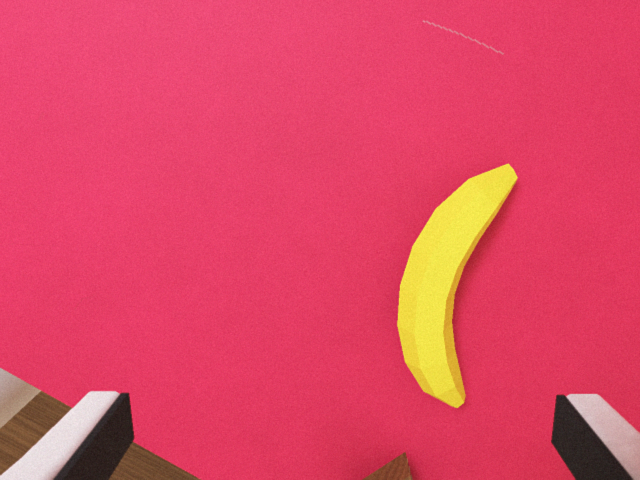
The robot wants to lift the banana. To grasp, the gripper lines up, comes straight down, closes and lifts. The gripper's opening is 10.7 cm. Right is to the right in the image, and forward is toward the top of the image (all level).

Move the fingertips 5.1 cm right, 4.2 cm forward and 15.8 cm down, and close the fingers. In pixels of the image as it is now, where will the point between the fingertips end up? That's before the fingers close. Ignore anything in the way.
[433, 179]

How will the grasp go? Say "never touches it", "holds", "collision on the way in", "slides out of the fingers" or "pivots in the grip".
slides out of the fingers

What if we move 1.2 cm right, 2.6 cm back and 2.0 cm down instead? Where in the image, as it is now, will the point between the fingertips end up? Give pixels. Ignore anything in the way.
[378, 454]

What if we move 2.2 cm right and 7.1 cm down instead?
[394, 312]
